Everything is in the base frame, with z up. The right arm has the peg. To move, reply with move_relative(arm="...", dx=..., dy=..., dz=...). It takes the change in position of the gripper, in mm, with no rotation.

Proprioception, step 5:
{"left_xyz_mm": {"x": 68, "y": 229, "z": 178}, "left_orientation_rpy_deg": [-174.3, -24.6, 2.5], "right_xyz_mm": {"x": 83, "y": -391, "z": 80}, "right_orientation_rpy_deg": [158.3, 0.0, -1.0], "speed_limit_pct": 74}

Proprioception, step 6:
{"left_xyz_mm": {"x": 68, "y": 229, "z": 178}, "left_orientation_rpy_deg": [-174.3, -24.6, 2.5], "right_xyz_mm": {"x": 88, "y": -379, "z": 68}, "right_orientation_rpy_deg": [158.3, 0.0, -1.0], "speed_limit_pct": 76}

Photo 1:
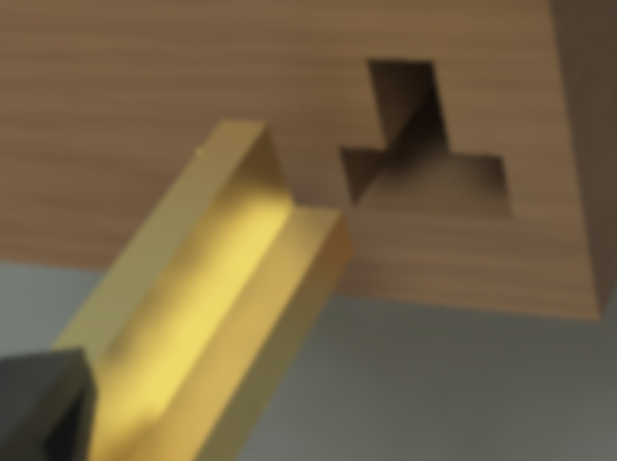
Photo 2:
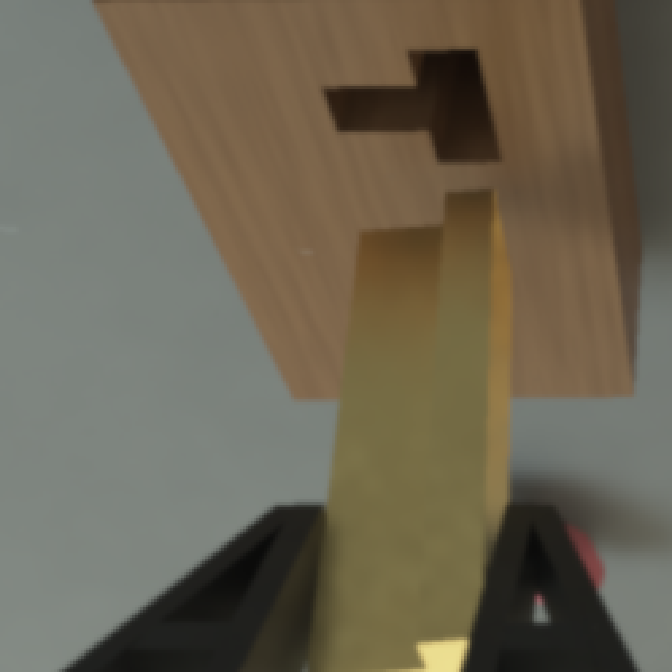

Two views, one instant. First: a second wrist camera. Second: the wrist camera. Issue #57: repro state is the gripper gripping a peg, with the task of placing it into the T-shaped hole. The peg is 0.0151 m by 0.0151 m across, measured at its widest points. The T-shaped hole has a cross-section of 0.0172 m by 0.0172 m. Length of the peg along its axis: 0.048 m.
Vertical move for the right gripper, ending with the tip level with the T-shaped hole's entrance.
move_relative(arm="right", dx=0, dy=0, dz=-7)
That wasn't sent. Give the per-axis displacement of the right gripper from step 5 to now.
{"x": 5, "y": 12, "z": -12}
